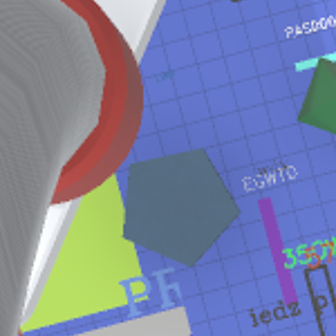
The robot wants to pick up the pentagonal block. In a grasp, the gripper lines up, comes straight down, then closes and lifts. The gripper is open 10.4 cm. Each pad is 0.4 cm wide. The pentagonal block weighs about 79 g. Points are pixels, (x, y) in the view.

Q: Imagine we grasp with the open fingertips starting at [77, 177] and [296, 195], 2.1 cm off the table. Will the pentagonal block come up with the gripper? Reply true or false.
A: true
